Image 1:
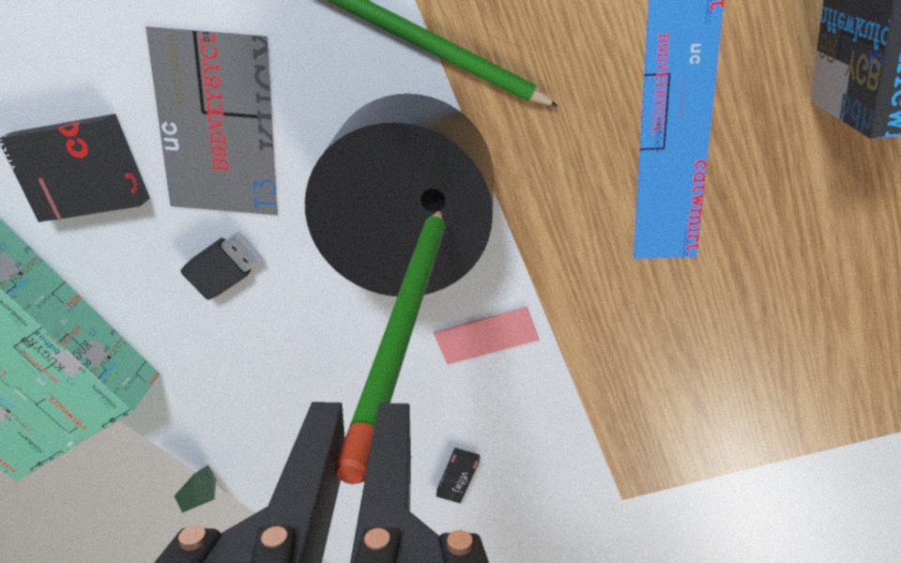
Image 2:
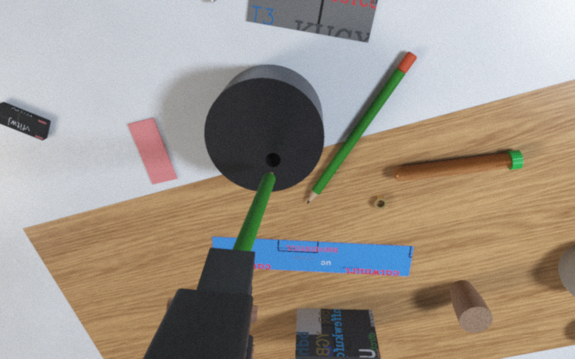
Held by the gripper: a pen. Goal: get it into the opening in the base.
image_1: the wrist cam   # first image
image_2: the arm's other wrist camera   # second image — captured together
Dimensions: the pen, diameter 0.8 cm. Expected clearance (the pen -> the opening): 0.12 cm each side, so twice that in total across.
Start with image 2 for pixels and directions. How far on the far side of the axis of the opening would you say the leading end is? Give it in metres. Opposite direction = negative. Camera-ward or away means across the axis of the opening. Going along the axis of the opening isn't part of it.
0.004
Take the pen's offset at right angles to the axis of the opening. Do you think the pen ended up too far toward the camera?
No
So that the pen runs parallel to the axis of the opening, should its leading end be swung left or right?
left
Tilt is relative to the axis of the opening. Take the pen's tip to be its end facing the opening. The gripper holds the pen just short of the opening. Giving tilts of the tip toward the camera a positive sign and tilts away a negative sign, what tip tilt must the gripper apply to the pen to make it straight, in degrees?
+4°
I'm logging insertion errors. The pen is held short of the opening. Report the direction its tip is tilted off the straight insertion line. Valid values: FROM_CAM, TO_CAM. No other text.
FROM_CAM
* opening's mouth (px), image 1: [433, 200]
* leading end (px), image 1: [439, 210]
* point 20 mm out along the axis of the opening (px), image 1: [428, 219]
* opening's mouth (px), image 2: [273, 160]
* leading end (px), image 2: [271, 171]
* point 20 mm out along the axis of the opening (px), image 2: [270, 171]
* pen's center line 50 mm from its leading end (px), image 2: [260, 201]
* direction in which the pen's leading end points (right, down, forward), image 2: [0.09, -0.33, 0.94]
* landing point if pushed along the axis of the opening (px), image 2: [273, 165]
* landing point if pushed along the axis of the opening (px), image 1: [442, 199]
